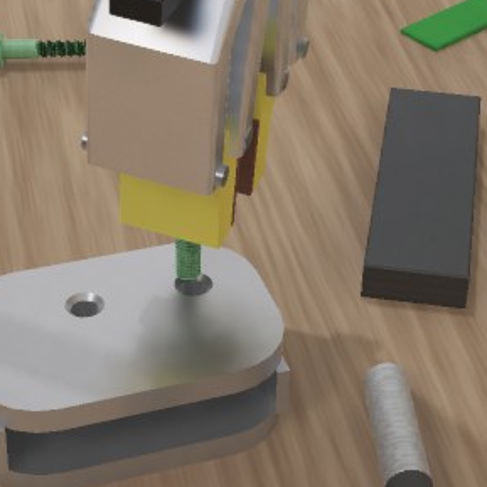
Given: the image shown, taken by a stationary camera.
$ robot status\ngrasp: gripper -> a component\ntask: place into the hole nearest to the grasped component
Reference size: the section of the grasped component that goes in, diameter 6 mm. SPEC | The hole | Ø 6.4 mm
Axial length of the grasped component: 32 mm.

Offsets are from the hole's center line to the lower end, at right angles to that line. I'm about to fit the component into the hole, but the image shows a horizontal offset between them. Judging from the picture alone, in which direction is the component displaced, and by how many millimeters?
Left, 1 mm.

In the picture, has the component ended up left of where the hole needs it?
Yes

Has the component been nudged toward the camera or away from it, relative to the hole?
Away from it

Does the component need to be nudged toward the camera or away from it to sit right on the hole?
Toward it

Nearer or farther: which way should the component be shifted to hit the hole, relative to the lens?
Nearer
